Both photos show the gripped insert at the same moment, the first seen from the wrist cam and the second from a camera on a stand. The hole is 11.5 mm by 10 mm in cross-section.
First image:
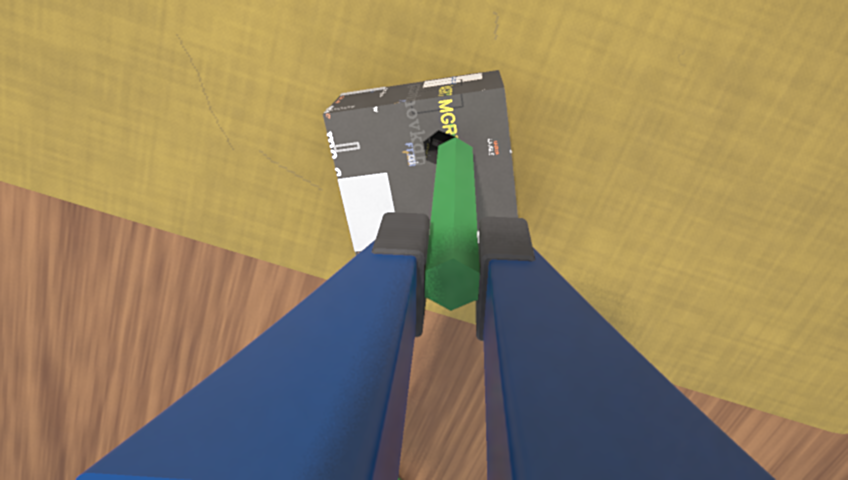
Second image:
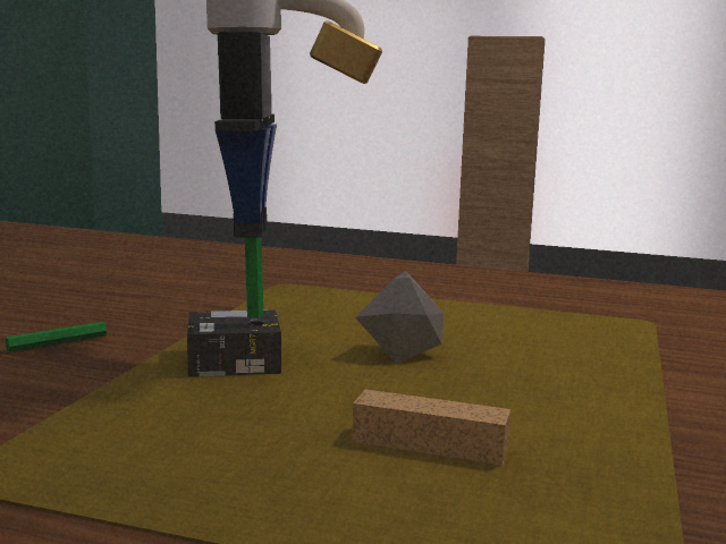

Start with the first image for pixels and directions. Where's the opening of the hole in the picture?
[441, 148]
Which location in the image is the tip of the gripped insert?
[455, 155]
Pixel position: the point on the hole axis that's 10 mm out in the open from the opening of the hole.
[440, 159]
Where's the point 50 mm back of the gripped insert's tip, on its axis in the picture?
[453, 237]
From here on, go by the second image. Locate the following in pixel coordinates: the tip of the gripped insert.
[255, 316]
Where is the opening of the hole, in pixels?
[256, 323]
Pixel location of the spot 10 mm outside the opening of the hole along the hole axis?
[256, 309]
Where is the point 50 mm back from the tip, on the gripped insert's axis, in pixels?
[253, 241]
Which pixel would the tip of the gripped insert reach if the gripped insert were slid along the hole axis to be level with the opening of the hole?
[255, 325]
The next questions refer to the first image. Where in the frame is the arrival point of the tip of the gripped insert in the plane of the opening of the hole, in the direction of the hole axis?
[455, 149]
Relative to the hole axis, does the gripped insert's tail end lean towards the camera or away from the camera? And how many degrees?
away, 1°
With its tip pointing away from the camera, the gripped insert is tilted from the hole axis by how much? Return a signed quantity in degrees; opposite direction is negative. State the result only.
-1
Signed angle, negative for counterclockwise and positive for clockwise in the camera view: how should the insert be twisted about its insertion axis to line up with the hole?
-10°
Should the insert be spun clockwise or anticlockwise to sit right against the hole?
anticlockwise
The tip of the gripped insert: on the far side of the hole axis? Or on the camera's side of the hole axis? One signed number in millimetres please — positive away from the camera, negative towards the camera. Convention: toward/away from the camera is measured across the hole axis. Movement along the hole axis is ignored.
-0.3
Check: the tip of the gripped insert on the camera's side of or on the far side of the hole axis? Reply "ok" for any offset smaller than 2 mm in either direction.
ok
